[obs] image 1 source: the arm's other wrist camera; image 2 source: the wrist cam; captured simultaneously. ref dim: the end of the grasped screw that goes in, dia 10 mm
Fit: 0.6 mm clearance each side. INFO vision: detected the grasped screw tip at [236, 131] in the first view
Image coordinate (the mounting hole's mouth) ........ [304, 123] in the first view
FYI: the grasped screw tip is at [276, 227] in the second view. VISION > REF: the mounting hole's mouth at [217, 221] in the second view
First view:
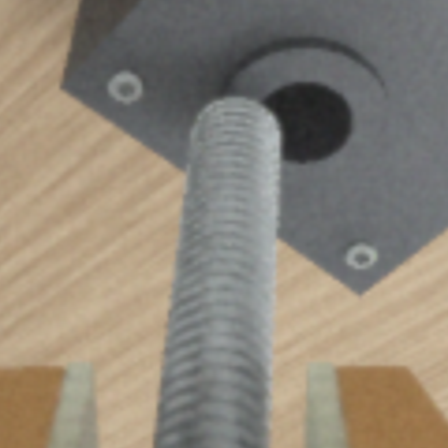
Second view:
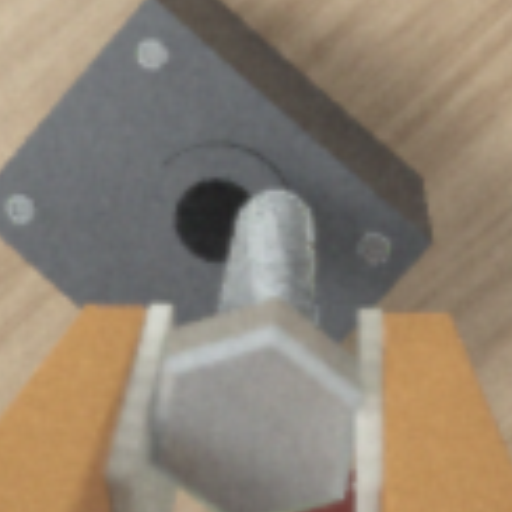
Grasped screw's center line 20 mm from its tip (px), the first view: [227, 242]
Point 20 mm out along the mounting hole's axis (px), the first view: [314, 232]
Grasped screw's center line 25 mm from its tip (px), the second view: [270, 284]
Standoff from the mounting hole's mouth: 2.0 mm
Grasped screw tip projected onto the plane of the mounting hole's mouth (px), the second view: [277, 223]
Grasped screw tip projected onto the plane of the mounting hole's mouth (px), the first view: [236, 121]
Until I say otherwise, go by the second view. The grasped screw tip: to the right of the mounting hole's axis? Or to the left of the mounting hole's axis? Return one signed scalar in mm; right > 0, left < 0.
+7.7
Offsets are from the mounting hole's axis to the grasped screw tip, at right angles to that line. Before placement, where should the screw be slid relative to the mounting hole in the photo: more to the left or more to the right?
It should be slid more to the left.
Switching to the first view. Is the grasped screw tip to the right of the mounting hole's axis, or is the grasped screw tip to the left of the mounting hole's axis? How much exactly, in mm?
7.7 mm left
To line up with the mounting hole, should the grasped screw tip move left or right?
Right
